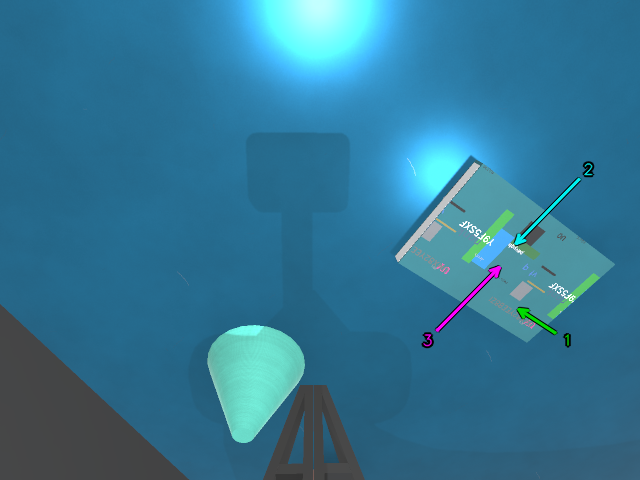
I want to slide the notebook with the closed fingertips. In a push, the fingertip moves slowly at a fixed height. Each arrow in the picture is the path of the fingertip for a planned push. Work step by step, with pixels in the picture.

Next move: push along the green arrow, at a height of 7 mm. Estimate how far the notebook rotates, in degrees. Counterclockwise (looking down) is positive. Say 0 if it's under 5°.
Center of mass: (503, 259)
Path: (555, 332) to (519, 309)
Looking along the push, its line passes 24 mm left of the center of mass.
Pushing on the left turns it clockwise.
Answer: -8
